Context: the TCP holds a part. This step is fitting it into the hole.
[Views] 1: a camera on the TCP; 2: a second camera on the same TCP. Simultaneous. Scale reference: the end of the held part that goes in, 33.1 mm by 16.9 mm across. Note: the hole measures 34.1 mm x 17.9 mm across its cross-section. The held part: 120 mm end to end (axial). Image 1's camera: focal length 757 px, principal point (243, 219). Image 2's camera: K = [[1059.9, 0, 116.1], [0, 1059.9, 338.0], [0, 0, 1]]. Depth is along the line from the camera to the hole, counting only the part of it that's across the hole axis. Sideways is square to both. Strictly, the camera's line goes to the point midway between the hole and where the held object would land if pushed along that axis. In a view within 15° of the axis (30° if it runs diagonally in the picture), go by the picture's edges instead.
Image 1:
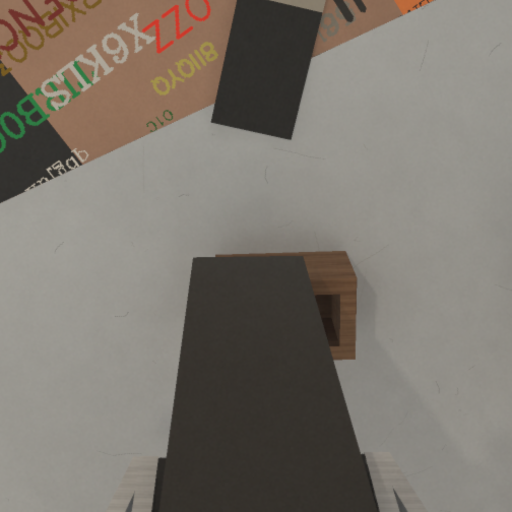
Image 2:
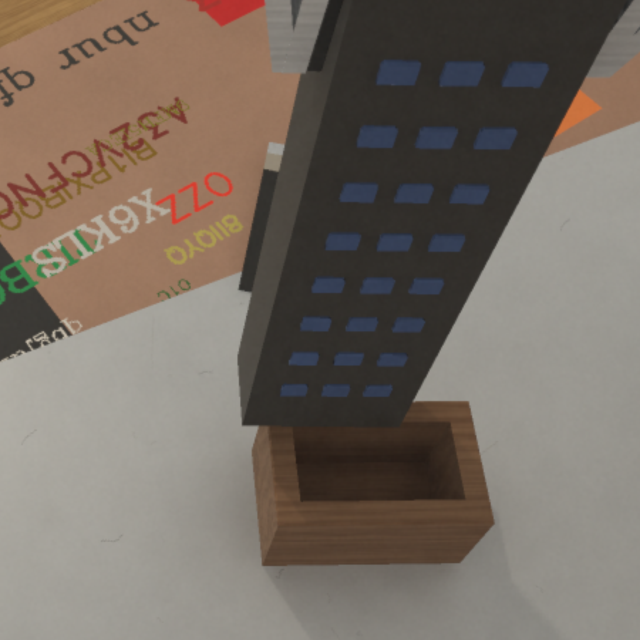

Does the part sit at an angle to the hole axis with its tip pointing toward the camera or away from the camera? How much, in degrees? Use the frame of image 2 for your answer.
Toward, 1 deg
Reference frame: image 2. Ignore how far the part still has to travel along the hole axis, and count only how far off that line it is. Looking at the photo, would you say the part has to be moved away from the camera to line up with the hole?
No
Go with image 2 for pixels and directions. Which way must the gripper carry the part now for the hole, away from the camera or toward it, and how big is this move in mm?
Toward the camera, 8 mm.
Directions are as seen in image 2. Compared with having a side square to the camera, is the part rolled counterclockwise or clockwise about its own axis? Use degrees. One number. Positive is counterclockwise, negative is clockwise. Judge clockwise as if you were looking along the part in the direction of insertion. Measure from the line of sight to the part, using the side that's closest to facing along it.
23
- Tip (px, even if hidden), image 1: (248, 281)
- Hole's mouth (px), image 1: (285, 322)
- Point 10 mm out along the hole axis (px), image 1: (288, 336)
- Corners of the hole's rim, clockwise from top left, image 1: (230, 297), (340, 294), (339, 346), (232, 349)
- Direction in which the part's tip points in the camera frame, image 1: [-0.02, -0.28, 0.96]
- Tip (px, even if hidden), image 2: (315, 393)
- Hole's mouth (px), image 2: (377, 460)
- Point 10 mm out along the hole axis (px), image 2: (388, 440)
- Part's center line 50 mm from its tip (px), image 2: (366, 254)
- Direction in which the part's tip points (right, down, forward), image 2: [-0.02, 0.53, 0.85]
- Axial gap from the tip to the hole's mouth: 2 mm
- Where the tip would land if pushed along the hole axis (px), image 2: (314, 398)
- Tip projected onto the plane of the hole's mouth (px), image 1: (248, 279)
